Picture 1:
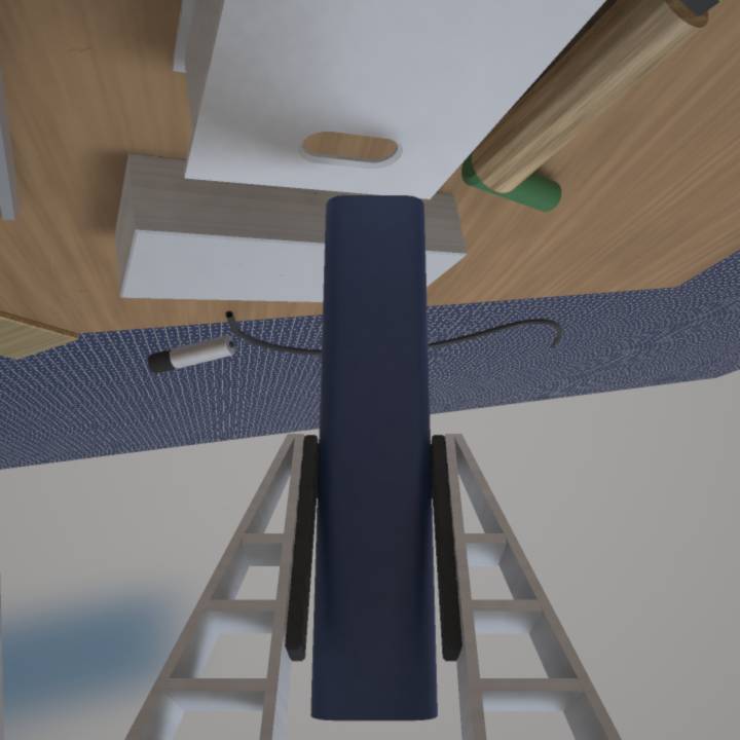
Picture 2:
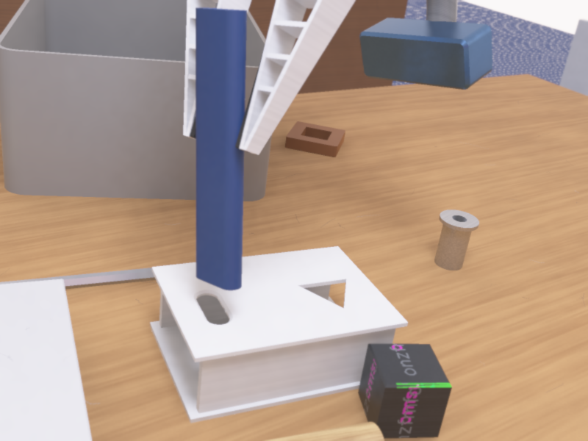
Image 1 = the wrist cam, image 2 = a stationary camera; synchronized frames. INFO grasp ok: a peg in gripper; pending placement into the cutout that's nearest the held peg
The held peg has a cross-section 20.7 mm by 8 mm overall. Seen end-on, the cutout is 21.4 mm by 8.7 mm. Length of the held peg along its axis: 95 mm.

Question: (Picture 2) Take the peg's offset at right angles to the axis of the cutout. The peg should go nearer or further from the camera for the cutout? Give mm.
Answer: Further, 2.7 mm.
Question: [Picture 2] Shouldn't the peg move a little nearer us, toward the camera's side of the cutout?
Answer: No
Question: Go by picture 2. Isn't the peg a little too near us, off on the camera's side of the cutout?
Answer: Yes
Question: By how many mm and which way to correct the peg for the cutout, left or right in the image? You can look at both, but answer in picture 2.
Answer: 1.3 mm left
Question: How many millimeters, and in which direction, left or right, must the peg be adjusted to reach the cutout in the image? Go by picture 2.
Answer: 1.3 mm, left
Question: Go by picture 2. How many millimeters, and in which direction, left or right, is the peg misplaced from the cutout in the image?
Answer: 1.3 mm, right
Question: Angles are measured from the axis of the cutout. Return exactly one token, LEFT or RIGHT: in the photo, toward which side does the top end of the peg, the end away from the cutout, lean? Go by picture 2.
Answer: LEFT
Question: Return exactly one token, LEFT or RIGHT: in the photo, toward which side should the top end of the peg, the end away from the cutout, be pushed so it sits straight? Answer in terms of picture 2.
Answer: RIGHT
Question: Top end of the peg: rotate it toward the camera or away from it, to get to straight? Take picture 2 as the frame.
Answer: Toward
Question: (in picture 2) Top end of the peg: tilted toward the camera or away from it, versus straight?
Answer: Away
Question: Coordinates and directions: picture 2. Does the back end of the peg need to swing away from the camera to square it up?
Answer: No
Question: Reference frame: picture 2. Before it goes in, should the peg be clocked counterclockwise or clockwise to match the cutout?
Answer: clockwise
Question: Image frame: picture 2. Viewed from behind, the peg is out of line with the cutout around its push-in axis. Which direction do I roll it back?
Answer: Clockwise
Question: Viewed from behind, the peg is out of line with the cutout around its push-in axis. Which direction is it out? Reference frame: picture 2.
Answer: Counterclockwise
